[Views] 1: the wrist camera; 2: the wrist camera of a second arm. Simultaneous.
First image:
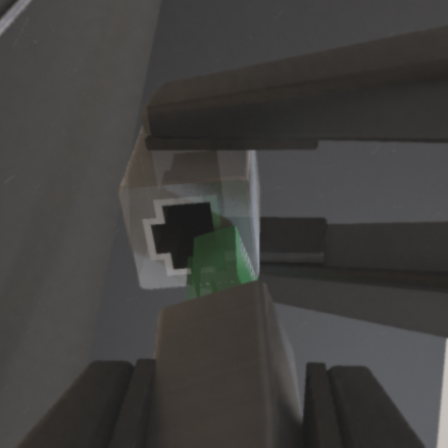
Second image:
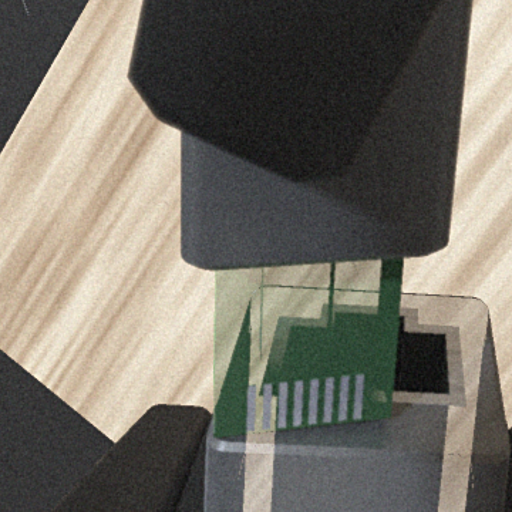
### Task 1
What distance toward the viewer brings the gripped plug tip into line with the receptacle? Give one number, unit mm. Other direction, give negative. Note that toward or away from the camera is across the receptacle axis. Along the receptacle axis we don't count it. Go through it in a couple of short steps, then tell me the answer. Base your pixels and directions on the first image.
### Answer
The first image: tip at (226, 258), receptacle at (191, 236)
The second image: tip at (299, 394), receptacle at (366, 358)
Let g be the gap along the axis, d the offset away from the first image's camera, and s the offset to the right in the first image
s ≈ 5.9 mm
In the first image it looks 2.6 mm out along the axis: 0.63 g + 0.78 d - 0.04 s = 2.6
In the second image it looks -4.4 mm across the axis (right is positive): -0.98 d - 0.21 s = -4.4
Solving: g = 0.5 mm, d = 3.2 mm
So: 3.2
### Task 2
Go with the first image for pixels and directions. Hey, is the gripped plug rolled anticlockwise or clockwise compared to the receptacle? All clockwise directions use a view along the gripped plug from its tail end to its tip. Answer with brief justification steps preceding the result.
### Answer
Across its tip, its midline runs from (200, 266) to (253, 250)
Matched to the receptacle, that would run from (198, 261) to (254, 254)
So it's rolled about 12° anticlockwise
So: anticlockwise
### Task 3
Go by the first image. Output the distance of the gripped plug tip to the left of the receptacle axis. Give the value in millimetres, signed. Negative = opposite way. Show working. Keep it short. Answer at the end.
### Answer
Tip at (226, 258), receptacle at (191, 236)
Gap along the axis ≈ 0.4 mm
Pushed straight in, it lands at (226, 256)
Its miss has a component of 37.8 px to the right
Scale that way ≈ 6.42 px/mm
Offset = 37.8 / 6.42 = 5.9 mm
So: -5.9
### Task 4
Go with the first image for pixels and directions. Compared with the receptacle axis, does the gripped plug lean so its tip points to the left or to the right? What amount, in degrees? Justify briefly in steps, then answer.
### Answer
Tip at (226, 258)
30 mm back along its center line: (230, 433)
If it were straight, that would be at (212, 434)
The difference has a component of 17.0 px to the right
At about 8.77 px/mm, that's 17.0 / 8.77 = 1.9 mm
Its tail end leans asin(1.9 / 30) = 4° that way, so its tip points to the left
So: left, 4°
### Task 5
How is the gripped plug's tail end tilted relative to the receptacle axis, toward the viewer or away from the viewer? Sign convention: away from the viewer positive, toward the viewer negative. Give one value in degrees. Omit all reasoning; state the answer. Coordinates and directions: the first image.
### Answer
-1
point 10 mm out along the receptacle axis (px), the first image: (183, 281)
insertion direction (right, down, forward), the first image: [-0.05, -0.41, 0.91]
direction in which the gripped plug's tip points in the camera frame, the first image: [-0.11, -0.41, 0.91]
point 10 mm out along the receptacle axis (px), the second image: (375, 237)
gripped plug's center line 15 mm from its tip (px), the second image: (309, 202)
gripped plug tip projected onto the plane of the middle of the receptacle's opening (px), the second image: (299, 400)
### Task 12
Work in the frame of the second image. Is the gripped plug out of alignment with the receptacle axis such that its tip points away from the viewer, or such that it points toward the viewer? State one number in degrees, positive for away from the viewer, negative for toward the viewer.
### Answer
4
